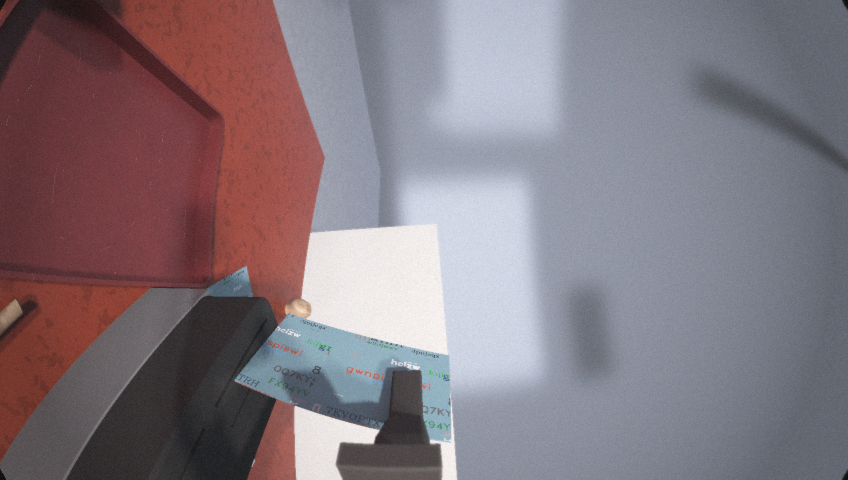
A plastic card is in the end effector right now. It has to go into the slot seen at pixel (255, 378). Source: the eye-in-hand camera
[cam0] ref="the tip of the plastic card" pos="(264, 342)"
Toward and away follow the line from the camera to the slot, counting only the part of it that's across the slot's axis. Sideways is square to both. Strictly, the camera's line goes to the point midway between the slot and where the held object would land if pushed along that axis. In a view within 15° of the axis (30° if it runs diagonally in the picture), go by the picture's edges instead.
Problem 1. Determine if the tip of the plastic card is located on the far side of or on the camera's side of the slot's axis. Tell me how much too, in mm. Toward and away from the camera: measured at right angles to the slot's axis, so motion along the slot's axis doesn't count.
Far side, 3.7 mm

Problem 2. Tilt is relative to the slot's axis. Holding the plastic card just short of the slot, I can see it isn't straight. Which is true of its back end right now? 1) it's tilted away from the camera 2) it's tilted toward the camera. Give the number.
1

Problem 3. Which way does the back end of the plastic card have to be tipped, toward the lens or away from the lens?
Toward the lens

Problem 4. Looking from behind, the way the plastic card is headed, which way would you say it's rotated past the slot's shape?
Clockwise.

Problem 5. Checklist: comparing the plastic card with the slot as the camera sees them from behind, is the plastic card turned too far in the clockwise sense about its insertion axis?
Yes

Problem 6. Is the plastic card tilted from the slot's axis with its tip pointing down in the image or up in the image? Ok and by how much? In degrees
Up, 15°

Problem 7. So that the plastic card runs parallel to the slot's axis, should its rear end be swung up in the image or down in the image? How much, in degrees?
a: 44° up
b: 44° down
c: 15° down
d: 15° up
d
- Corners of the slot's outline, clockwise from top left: (275, 338), (276, 341), (234, 427), (232, 424)
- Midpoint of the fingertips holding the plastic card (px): (407, 381)
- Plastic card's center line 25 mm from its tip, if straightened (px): (313, 345)
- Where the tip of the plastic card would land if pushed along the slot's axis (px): (260, 342)
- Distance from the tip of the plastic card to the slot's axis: 17.0 mm
